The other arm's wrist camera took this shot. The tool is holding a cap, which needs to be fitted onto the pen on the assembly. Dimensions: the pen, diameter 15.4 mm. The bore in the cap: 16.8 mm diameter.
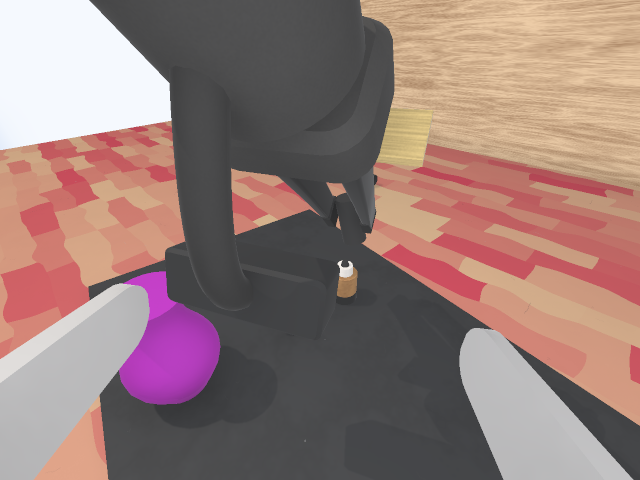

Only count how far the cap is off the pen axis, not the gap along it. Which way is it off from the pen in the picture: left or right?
Right

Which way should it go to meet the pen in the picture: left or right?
Left

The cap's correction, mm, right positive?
-7.3 mm

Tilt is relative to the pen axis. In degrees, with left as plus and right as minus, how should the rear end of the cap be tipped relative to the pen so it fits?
-11°

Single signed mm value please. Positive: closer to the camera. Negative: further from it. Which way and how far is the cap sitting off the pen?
11.8

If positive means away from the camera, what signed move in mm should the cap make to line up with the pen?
+11.8 mm
